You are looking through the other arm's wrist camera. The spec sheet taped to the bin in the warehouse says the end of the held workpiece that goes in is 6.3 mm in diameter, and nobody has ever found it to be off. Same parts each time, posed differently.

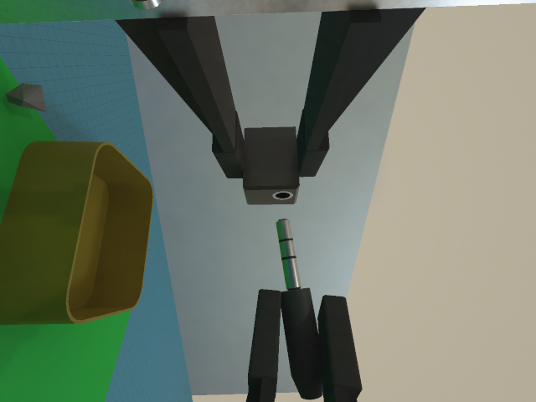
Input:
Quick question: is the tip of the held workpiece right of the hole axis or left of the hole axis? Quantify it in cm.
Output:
Left, 0.06 cm
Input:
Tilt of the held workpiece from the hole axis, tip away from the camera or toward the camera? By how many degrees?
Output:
Toward, 5.6°
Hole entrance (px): [282, 195]
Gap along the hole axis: 1.04 cm

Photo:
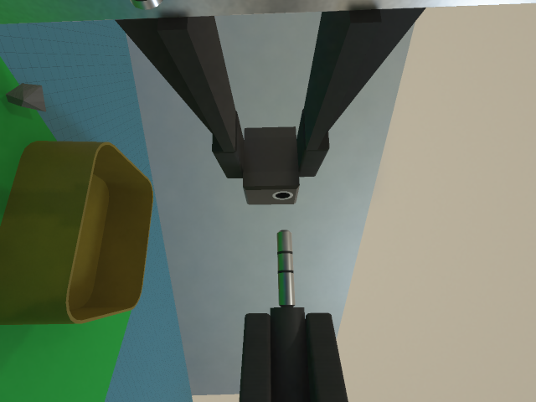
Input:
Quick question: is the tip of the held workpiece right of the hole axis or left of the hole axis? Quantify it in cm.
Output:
0.00 cm
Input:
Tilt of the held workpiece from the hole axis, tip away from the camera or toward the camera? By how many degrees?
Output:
0.0°
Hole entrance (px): [282, 195]
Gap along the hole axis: 1.67 cm

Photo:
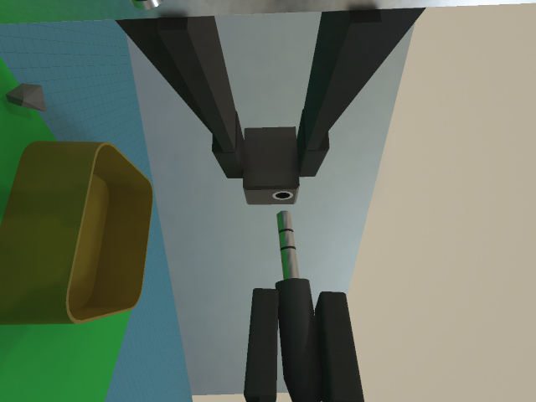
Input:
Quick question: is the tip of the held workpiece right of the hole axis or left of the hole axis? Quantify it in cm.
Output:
0.00 cm
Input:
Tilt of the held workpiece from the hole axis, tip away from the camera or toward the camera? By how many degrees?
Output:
Away, 7.3°
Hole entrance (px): [282, 195]
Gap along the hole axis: 0.84 cm

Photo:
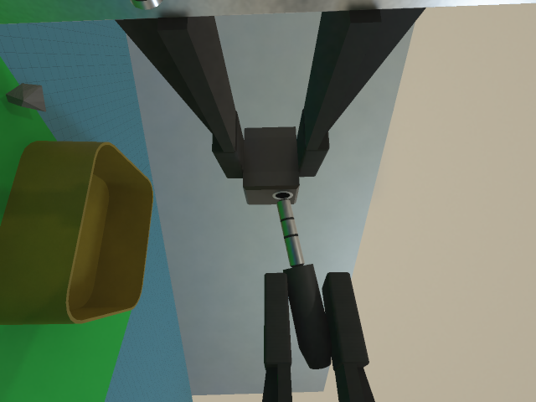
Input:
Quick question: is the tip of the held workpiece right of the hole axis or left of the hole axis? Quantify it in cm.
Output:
Left, 0.01 cm
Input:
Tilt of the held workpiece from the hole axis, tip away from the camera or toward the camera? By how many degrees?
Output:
Toward, 6.6°
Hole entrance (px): [282, 195]
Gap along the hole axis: 0.16 cm

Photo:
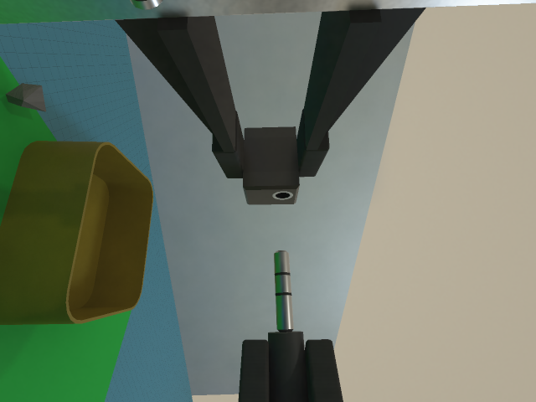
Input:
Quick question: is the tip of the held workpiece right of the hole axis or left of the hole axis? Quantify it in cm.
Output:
Left, 0.16 cm
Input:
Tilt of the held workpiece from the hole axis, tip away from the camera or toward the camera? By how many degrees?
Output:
Away, 2.0°
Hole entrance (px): [282, 195]
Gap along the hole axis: 2.51 cm

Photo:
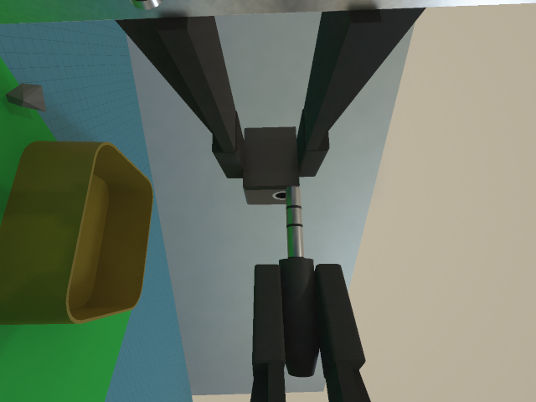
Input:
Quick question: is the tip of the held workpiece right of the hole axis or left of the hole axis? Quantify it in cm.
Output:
Right, 0.45 cm
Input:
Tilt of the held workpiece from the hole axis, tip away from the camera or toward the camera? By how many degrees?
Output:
Toward, 3.0°
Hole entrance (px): [282, 195]
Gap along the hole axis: 0.03 cm

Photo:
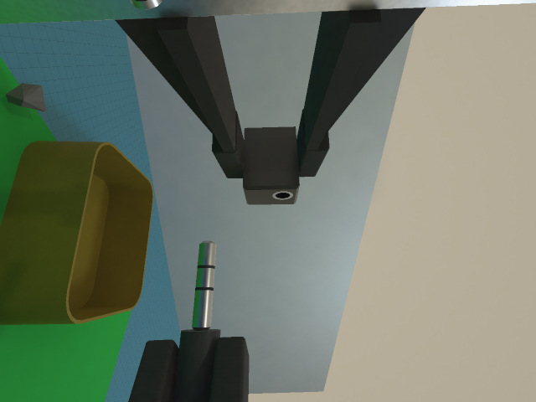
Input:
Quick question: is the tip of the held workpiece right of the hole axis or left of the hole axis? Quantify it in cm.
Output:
Left, 3.05 cm
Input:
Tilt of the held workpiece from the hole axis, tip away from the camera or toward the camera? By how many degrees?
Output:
0.0°
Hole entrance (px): [282, 195]
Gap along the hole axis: 2.36 cm

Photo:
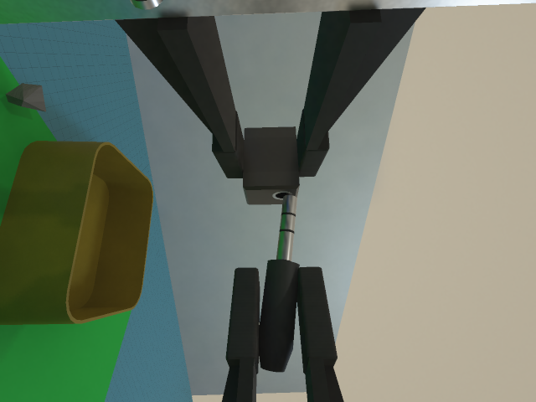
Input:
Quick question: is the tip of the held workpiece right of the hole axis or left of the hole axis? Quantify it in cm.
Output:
Right, 0.35 cm
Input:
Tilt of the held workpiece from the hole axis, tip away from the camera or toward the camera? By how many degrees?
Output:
Away, 0.8°
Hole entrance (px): [282, 195]
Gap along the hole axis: 0.05 cm
